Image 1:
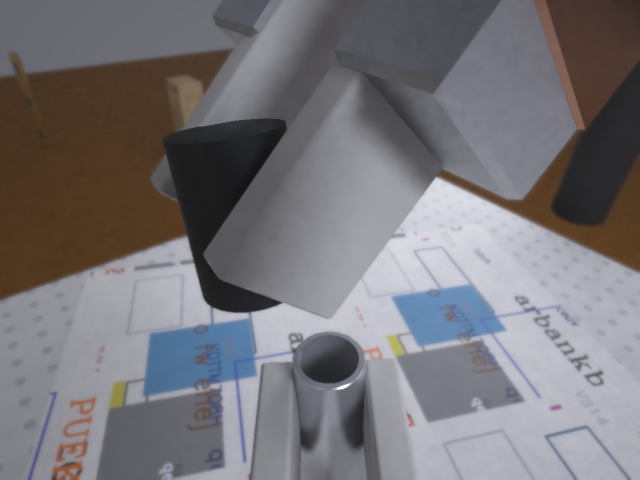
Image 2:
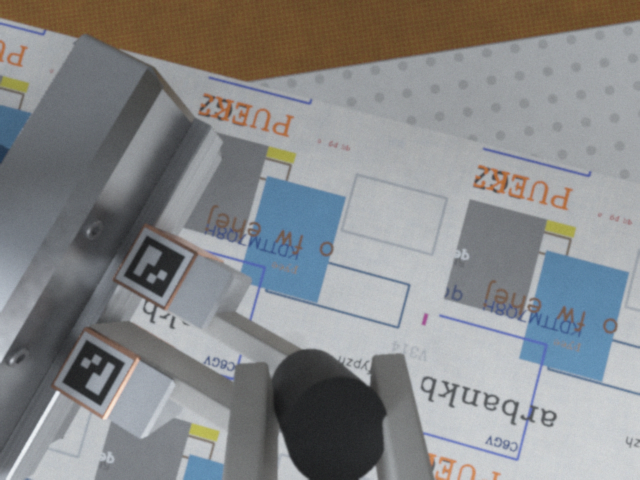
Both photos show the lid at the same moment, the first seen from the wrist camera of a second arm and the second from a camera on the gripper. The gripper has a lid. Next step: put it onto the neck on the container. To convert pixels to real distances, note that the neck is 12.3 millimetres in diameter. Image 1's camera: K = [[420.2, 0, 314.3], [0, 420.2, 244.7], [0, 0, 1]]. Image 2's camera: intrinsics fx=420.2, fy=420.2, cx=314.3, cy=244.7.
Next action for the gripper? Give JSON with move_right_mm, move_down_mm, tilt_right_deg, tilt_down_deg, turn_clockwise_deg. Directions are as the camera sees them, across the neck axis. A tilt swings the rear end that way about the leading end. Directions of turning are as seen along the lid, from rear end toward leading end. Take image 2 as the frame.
{"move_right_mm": -8.9, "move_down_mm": 7.8, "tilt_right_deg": -12, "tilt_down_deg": -2, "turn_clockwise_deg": 0}
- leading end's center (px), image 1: (255, 284)
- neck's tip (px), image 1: (328, 357)
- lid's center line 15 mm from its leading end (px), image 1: (237, 193)
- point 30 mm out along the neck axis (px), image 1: (322, 201)
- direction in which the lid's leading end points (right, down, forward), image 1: [0.11, 0.90, 0.42]
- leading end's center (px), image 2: (309, 387)
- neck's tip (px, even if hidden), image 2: (272, 408)
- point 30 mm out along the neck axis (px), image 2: (254, 460)
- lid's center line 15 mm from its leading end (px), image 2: (325, 411)
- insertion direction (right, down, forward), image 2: [0.00, 0.09, 1.00]
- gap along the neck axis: 13.2 mm
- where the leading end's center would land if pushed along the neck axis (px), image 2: (309, 374)
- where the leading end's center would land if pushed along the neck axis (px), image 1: (265, 341)
